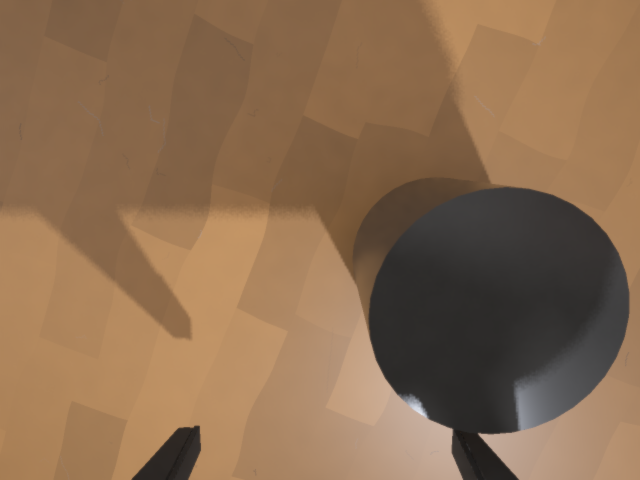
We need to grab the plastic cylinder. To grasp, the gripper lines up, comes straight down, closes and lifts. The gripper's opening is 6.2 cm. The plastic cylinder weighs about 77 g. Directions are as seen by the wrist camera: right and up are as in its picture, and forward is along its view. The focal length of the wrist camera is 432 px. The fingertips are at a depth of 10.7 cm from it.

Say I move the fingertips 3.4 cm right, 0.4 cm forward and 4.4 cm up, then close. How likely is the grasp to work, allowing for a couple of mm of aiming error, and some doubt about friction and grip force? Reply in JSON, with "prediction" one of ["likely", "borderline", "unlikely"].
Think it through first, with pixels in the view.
Open fingertips: (337, 259) and (580, 260)
Their height above the table: 1.6 cm
Way in: clear.
The fingers overlap it by 3.3 cm from their tips.
Width at the pads: 4.6 cm
Once gripped, the pads press on it head-on.
Weight: about 77 g
Center of mass: (457, 281), 0.3 cm horizontally from the middle of where it's gripped
The pads can hold that.
Answer: {"prediction": "likely"}
